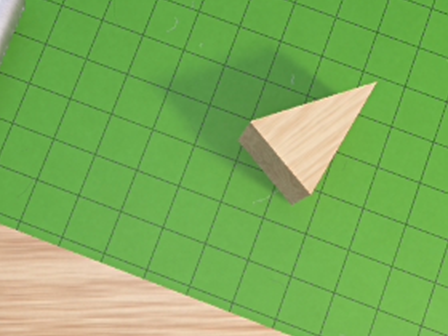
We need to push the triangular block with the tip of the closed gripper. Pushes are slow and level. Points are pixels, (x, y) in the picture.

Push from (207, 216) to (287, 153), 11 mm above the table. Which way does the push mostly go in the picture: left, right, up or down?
right

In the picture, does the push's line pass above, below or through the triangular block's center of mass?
Through it

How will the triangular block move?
It slides along with almost no turn.
